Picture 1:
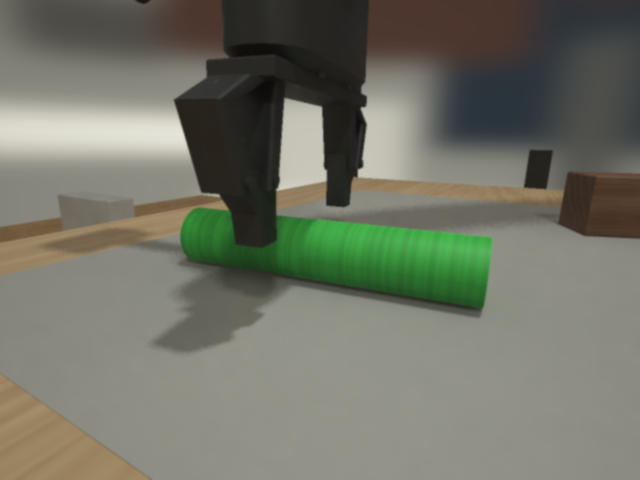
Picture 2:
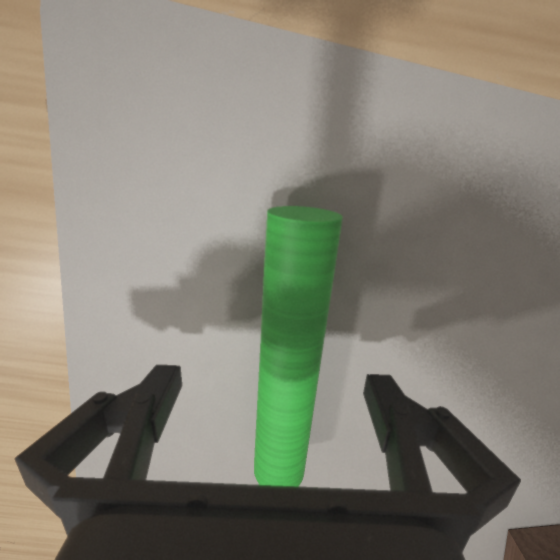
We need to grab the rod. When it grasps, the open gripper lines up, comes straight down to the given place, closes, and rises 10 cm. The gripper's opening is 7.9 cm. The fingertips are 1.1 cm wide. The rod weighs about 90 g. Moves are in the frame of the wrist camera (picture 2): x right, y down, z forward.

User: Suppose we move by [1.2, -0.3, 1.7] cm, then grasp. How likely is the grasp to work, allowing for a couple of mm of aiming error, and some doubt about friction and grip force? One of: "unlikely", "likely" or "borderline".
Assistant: likely
